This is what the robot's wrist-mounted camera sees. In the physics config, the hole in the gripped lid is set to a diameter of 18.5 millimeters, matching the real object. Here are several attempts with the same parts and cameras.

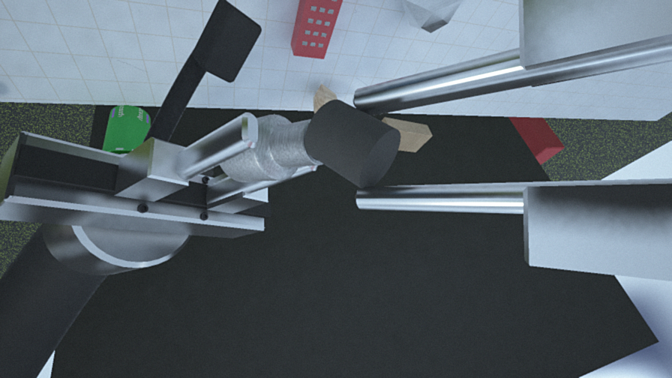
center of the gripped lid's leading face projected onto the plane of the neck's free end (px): (310, 131)
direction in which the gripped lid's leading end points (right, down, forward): [-0.75, -0.51, 0.42]

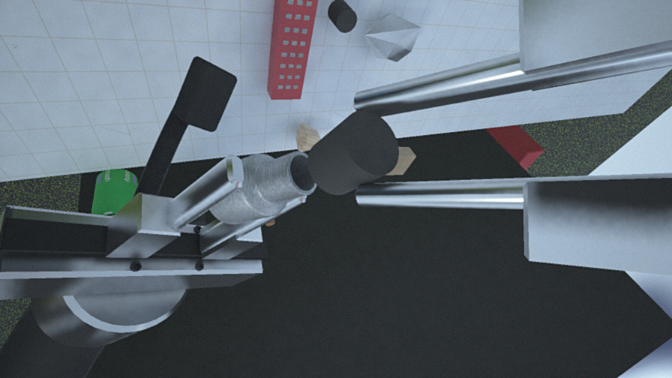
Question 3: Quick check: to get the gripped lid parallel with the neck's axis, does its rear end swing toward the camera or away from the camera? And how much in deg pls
away, 18.9°
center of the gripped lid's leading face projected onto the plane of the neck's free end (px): (309, 174)
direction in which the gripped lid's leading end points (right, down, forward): [-0.52, 0.27, 0.81]

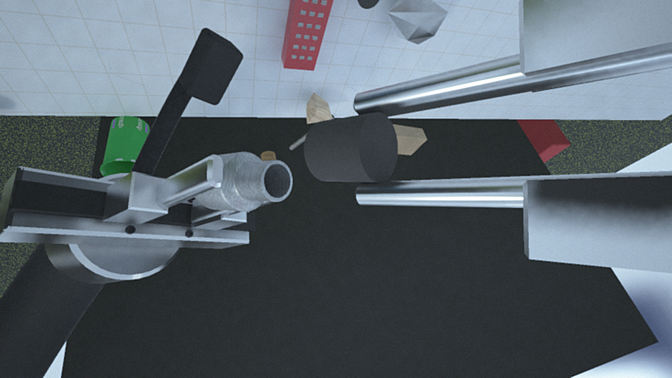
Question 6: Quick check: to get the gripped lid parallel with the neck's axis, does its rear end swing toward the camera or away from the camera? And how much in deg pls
away, 3.4°
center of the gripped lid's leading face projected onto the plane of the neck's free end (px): (277, 156)
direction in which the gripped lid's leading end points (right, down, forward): [-0.74, -0.03, 0.67]

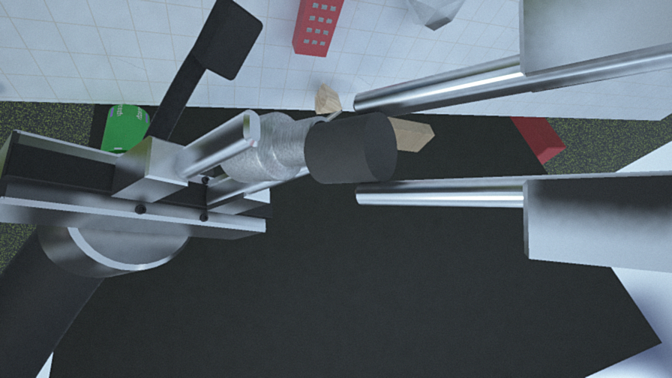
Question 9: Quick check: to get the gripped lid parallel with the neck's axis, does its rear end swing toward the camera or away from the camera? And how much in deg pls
0.0°
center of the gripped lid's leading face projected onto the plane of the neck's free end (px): (323, 153)
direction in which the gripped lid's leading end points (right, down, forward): [-0.80, 0.02, 0.60]

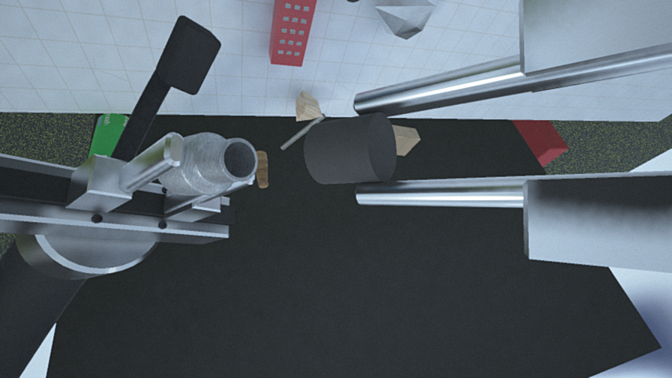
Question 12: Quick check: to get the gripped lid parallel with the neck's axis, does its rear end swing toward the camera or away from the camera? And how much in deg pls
toward, 5.7°
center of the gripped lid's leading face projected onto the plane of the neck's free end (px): (263, 160)
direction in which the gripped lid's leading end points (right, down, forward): [-0.84, 0.03, 0.55]

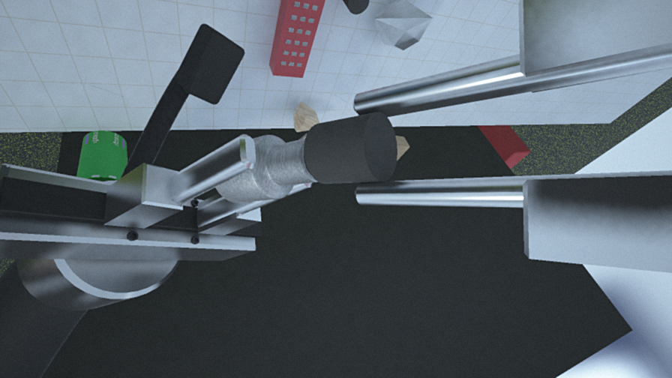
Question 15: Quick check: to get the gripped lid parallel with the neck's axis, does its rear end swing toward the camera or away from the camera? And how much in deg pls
away, 4.8°
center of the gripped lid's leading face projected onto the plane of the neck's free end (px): (306, 157)
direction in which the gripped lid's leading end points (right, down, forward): [-0.80, 0.02, 0.60]

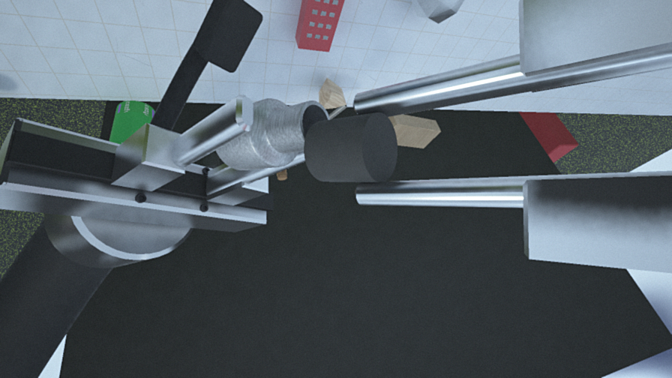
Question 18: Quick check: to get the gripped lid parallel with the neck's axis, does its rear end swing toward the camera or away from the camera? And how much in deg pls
away, 0.6°
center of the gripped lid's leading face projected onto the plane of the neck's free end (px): (320, 151)
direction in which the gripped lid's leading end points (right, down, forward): [-0.78, -0.03, 0.63]

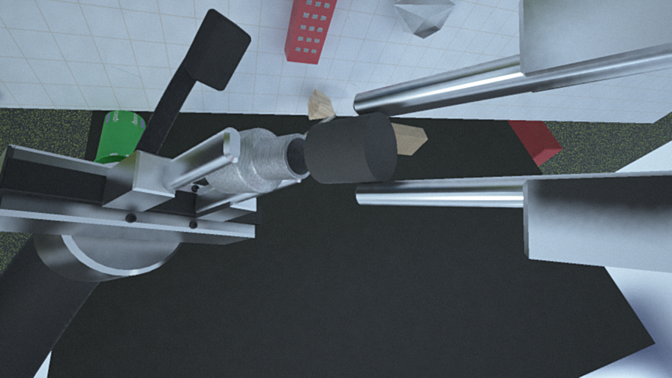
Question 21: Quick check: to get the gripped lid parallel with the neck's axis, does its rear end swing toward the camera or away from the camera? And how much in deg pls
0.0°
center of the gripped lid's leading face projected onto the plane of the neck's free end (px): (300, 156)
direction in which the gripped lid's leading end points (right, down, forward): [-0.80, 0.02, 0.60]
